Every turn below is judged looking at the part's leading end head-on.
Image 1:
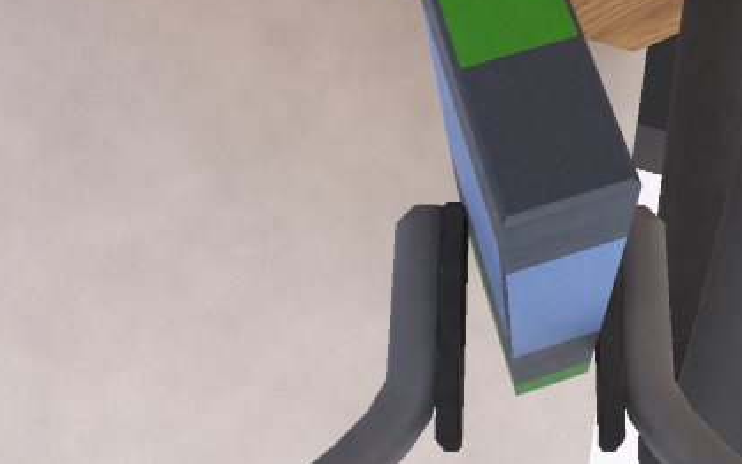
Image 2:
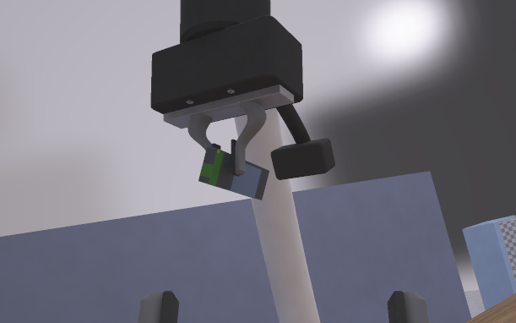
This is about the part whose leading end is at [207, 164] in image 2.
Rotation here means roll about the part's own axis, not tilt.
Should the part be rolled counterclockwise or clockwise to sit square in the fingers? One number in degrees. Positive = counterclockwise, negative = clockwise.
17.6

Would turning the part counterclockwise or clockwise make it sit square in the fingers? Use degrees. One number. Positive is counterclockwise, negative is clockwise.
17.6
